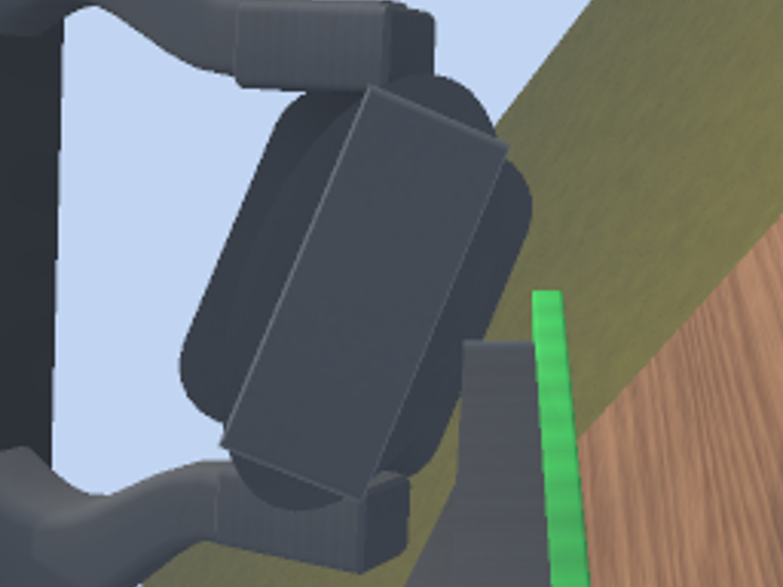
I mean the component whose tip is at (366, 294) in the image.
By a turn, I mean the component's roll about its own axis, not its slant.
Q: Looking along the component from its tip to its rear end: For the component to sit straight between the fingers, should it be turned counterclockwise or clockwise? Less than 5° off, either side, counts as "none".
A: counterclockwise

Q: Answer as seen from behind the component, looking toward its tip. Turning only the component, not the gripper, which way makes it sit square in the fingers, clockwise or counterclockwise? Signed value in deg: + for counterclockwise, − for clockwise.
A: -19.8

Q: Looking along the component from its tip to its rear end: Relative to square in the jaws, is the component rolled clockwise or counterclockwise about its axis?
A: clockwise

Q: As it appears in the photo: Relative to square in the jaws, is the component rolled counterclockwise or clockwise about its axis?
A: clockwise
